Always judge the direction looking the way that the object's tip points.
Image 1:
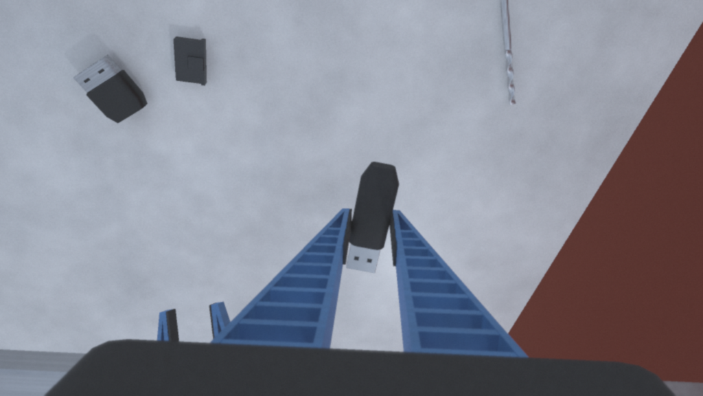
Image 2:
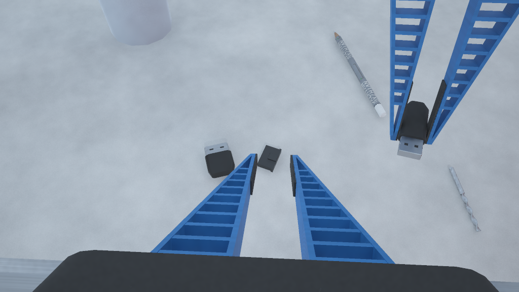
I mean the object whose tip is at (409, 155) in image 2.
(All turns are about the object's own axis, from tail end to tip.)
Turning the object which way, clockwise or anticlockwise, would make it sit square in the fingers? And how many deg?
Anticlockwise, 1 deg
